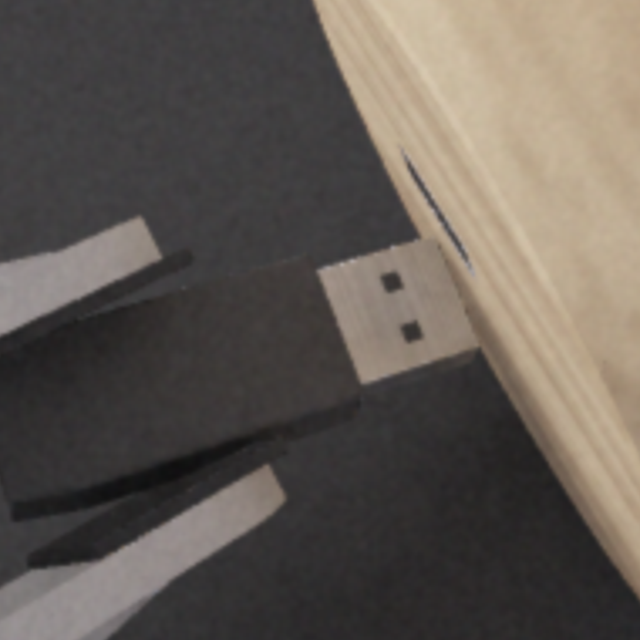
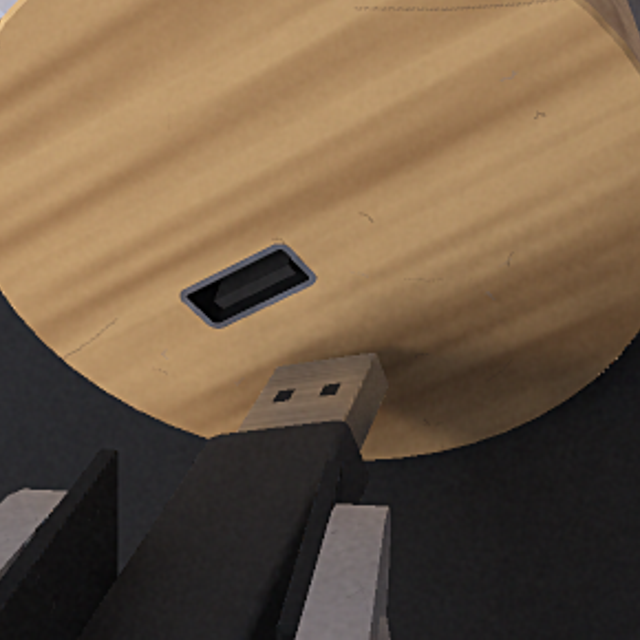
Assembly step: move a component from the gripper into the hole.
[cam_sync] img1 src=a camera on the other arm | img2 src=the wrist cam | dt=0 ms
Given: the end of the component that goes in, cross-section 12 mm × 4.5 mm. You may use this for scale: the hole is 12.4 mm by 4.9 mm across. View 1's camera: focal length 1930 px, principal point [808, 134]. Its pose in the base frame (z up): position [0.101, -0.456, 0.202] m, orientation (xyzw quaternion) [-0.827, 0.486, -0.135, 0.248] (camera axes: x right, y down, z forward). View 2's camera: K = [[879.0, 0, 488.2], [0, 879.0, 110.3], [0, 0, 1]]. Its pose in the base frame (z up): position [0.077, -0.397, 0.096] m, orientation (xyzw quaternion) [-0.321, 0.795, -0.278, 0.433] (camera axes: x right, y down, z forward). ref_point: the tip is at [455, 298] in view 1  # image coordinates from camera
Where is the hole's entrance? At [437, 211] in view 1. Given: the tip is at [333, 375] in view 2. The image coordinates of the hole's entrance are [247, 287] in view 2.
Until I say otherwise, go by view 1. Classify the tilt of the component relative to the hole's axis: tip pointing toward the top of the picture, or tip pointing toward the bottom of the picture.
Down
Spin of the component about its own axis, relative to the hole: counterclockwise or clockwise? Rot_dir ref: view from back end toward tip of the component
Clockwise
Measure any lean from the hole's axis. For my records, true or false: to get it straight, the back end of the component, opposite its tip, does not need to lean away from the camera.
False
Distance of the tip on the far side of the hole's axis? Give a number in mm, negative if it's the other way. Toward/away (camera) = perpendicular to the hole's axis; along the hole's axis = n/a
11.8
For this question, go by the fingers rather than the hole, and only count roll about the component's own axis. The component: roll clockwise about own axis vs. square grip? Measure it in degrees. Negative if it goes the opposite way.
-20
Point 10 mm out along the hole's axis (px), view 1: [336, 265]
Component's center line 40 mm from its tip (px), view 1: [21, 433]
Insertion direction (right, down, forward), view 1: [0.84, -0.46, 0.28]
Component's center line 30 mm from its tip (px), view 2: [201, 622]
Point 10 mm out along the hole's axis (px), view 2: [224, 363]
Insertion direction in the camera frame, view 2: [-0.02, -0.54, 0.84]
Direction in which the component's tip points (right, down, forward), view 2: [0.18, -0.36, 0.92]
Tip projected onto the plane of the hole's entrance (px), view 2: [334, 365]
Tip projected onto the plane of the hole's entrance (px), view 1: [467, 291]
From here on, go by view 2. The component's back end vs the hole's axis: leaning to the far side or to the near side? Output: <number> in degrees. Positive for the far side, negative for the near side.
-8
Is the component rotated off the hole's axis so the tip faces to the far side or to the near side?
Far side
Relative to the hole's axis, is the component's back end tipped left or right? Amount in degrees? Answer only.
Left, 14°
